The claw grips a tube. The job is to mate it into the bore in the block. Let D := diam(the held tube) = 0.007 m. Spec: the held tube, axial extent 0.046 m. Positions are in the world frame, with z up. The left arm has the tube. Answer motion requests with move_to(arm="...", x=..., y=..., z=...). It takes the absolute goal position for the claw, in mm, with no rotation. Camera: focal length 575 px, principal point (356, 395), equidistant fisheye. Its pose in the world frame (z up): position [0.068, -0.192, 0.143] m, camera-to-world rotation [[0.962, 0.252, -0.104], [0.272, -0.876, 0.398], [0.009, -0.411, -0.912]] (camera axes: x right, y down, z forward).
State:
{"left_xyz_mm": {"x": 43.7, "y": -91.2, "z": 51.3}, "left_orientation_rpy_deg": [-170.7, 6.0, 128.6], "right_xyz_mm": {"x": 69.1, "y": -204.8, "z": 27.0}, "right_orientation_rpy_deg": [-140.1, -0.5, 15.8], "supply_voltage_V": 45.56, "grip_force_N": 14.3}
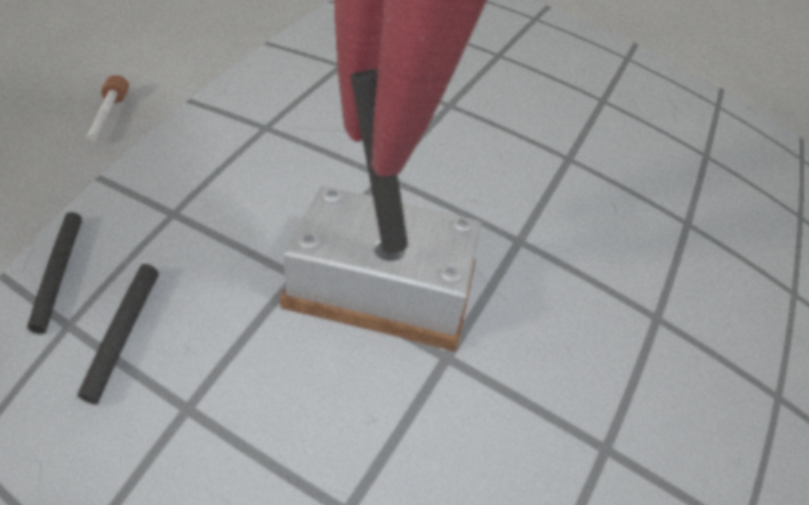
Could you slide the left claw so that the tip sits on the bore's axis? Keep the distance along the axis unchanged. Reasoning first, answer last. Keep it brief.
Now at {"x": 43.7, "y": -91.2, "z": 51.3}
Move by {"x": -2.1, "y": 5.5, "z": -0.8}
x: 43.7 - 2.1 = 41.6
y: -91.2 + 5.5 = -85.7
z: 51.3 - 0.8 = 50.5
So: move_to(arm="left", x=41.6, y=-85.7, z=50.5)

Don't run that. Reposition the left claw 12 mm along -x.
move_to(arm="left", x=31.7, y=-91.2, z=51.3)
